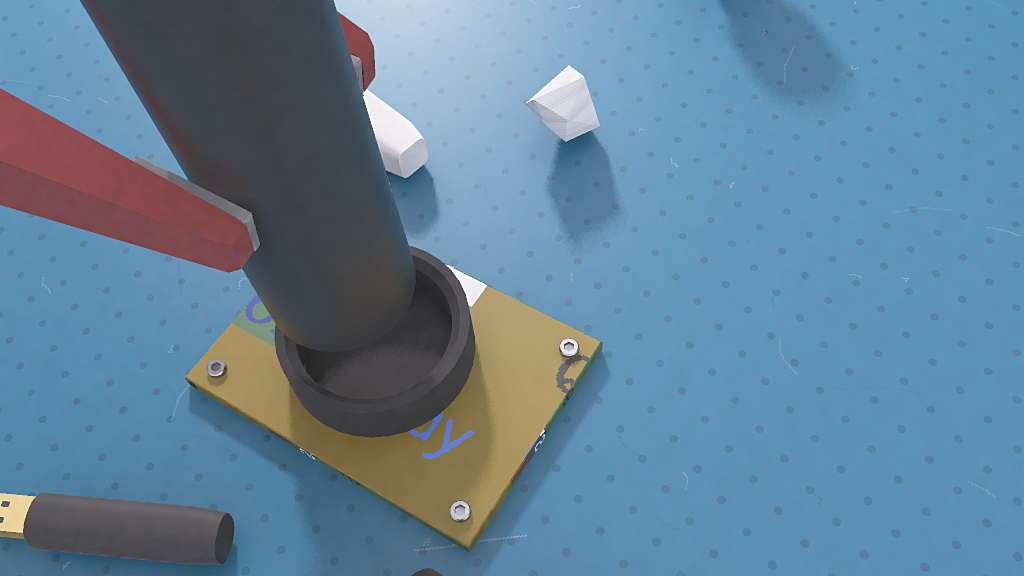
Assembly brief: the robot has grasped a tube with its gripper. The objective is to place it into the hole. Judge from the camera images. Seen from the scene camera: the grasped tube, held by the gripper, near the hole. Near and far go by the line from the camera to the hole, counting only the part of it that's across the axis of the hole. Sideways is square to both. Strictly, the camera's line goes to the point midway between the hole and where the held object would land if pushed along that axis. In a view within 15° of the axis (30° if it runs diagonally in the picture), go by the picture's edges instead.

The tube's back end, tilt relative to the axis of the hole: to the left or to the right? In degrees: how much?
Left, 1 degree

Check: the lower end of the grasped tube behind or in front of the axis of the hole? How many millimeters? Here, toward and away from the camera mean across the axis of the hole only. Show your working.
Lower end at x=340, y=282, hole at x=371, y=323
Gap along the axis ≈ 12.0 mm
Pushed straight in, it lands at x=351, y=311
Its miss has a component of 18.4 px away from the viewer
Scale that way ≈ 3.82 px/mm
Offset = 18.4 / 3.82 = 4.8 mm
So: Behind, 4.8 mm

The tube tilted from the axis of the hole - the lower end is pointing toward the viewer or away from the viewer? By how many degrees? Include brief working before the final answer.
Lower end at x=340, y=282
50 mm back along its center line: x=280, y=147
If it were straight, that would be at x=282, y=129
The difference has a component of 15.8 px toward the viewer
At about 4.36 px/mm, that's 15.8 / 4.36 = 3.6 mm
Its back end leans asin(3.6 / 50) = 4° that way, so its lower end points away from the viewer
So: Away, 4 degrees
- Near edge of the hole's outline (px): x=396, y=389
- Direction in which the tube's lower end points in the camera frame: [0.07, 0.46, 0.89]
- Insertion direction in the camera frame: [0.07, 0.53, 0.85]
